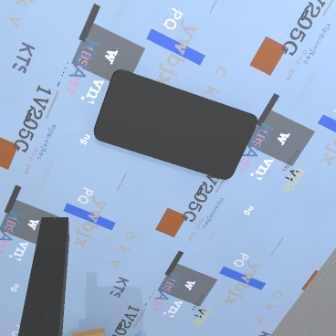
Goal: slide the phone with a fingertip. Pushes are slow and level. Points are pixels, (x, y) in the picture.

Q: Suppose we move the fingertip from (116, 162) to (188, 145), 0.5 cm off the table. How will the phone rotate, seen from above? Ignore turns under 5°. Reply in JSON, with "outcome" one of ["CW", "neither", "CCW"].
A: {"outcome": "CCW"}
